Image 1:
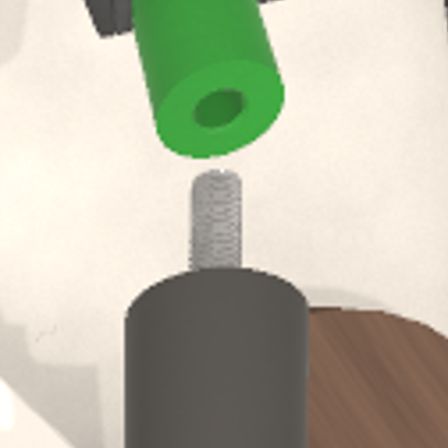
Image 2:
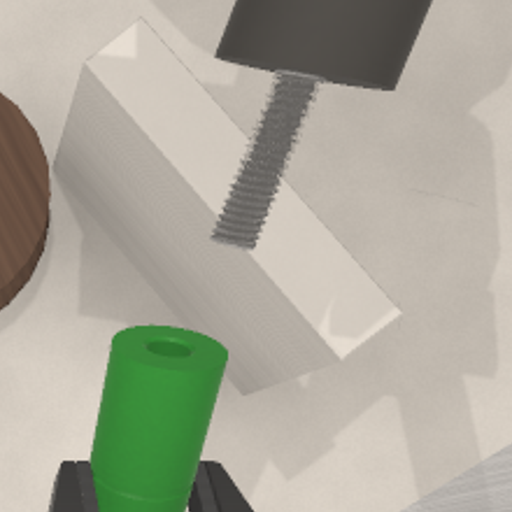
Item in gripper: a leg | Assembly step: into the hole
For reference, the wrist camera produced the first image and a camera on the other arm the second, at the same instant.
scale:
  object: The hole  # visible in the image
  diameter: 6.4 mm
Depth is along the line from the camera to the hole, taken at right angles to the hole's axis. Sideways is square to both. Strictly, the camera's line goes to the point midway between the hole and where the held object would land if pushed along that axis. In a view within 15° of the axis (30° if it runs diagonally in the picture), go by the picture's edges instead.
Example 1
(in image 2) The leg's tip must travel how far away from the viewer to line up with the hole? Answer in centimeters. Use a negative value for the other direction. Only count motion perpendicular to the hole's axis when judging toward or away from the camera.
0.2
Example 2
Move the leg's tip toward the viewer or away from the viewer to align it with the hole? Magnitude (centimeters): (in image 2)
Away, 0.2 cm
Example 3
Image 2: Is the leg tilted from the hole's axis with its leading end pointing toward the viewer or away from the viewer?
Toward
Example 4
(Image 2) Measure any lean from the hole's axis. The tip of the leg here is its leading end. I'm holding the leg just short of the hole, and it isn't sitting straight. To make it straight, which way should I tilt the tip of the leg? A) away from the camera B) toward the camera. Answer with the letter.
A
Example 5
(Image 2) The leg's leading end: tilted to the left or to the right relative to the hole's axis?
Left
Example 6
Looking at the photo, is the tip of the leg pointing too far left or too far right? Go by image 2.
It's pointing too far left.
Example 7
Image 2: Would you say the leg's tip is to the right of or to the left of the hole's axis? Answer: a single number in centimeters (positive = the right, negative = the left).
0.5
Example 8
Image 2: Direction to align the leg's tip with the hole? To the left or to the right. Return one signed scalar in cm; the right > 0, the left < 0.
-0.5
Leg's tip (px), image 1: (215, 183)
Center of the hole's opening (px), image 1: (219, 111)
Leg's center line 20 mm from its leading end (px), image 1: (214, 318)
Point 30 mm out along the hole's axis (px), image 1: (266, 283)
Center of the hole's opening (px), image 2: (169, 346)
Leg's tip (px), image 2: (231, 244)
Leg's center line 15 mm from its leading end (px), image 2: (281, 121)
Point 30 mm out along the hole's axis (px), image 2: (220, 125)
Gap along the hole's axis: 1.6 cm
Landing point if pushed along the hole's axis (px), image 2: (202, 357)
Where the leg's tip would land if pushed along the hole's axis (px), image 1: (192, 94)
